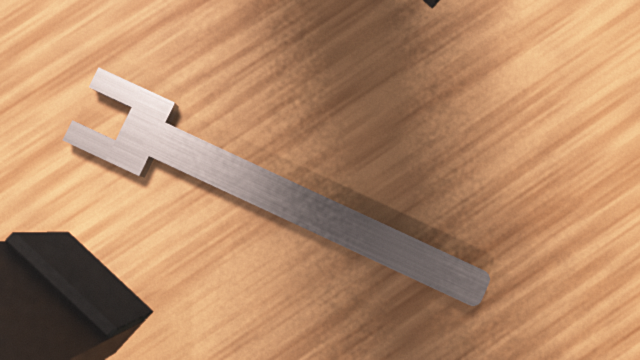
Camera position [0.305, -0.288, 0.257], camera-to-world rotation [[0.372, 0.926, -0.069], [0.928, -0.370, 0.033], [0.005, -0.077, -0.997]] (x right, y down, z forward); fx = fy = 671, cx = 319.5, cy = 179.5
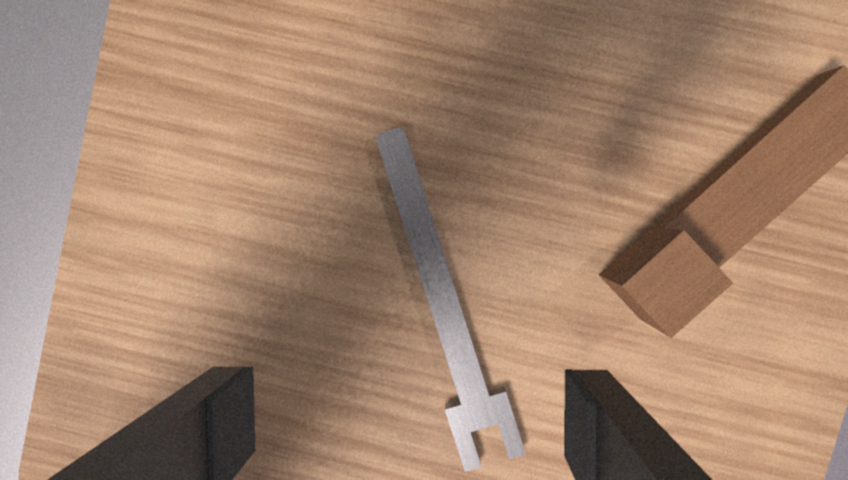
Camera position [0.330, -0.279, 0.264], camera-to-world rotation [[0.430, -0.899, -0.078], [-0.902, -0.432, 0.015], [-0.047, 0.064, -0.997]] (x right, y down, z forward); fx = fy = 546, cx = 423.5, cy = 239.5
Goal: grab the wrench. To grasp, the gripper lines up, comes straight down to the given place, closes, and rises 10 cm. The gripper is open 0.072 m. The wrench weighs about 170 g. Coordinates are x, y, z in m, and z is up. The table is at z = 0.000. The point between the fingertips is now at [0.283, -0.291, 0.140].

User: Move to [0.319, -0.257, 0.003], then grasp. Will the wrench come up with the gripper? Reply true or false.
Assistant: true

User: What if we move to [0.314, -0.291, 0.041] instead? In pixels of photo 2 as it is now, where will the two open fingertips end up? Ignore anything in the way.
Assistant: [370, 253] and [547, 253]

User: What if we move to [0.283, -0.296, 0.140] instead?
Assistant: [272, 416] and [581, 420]
